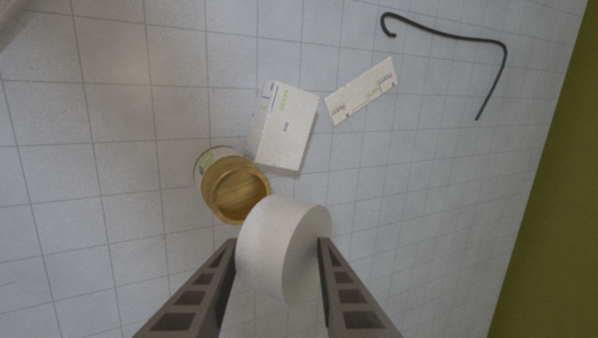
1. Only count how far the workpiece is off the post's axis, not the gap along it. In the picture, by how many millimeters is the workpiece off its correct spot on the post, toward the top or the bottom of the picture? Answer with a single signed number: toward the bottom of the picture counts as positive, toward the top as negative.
+3.3 mm
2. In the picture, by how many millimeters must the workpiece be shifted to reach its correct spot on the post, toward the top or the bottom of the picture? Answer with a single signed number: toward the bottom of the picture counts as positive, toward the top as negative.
-3.3 mm
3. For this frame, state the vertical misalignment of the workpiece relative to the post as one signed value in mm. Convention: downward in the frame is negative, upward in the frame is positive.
-3.3 mm
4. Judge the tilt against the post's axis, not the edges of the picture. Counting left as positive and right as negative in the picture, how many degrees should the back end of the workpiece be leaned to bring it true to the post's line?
31.1°
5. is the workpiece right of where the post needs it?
no
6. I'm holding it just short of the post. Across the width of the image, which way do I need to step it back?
To the right.
